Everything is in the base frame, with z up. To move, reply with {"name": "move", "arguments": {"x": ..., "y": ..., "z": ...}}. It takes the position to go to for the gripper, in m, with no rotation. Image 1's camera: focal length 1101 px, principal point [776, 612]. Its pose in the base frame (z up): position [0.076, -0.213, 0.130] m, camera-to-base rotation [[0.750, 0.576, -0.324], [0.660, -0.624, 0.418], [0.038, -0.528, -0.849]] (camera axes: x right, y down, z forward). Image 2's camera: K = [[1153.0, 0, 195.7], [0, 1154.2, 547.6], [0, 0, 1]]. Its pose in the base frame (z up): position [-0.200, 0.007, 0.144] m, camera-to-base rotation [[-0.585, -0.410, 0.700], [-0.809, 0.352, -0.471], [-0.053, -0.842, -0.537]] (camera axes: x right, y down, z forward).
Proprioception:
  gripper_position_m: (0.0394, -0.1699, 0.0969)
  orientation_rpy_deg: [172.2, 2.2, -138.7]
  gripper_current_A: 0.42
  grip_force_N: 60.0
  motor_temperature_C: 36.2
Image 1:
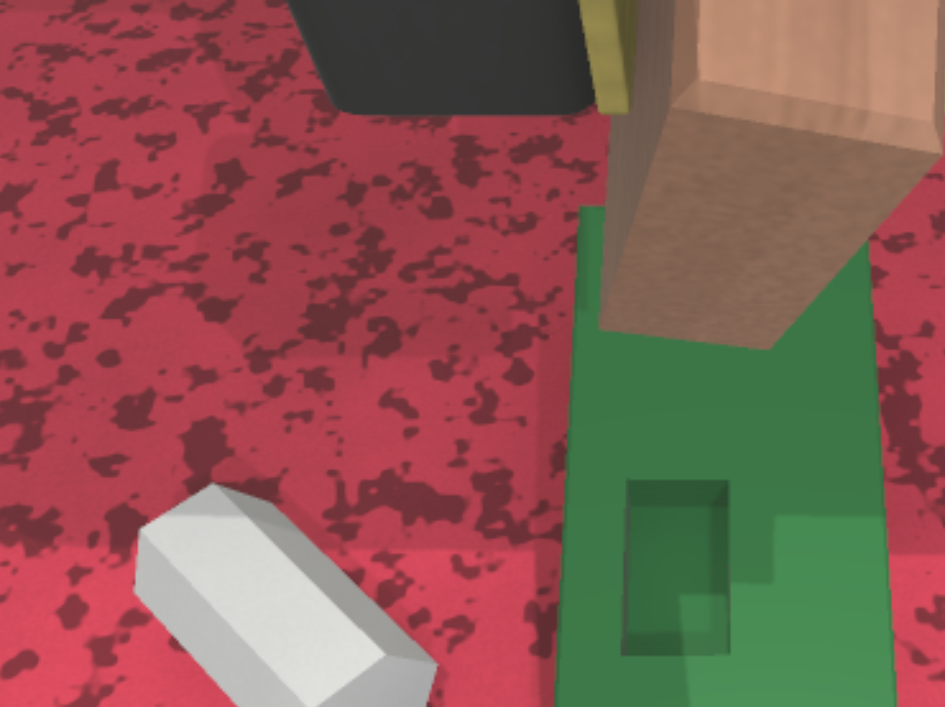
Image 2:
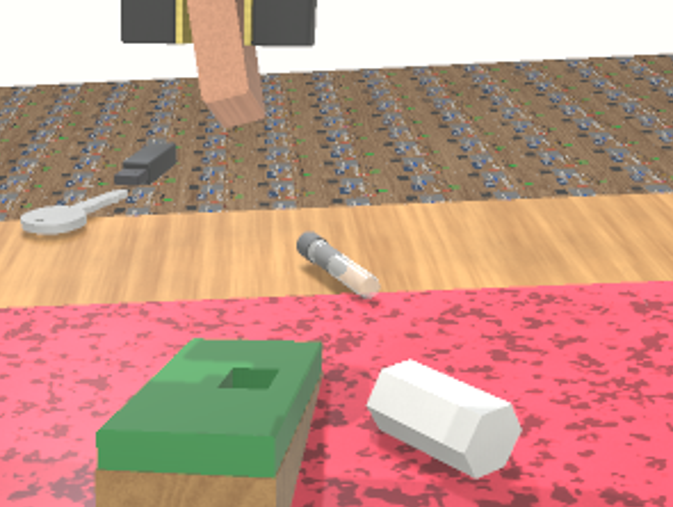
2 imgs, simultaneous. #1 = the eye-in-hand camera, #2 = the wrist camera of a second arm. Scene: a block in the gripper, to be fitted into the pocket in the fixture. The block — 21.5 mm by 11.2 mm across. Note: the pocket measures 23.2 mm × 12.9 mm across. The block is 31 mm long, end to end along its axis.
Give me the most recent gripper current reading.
0.42 A
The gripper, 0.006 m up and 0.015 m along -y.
{"name": "move", "arguments": {"x": 0.0394, "y": -0.1849, "z": 0.1029}}
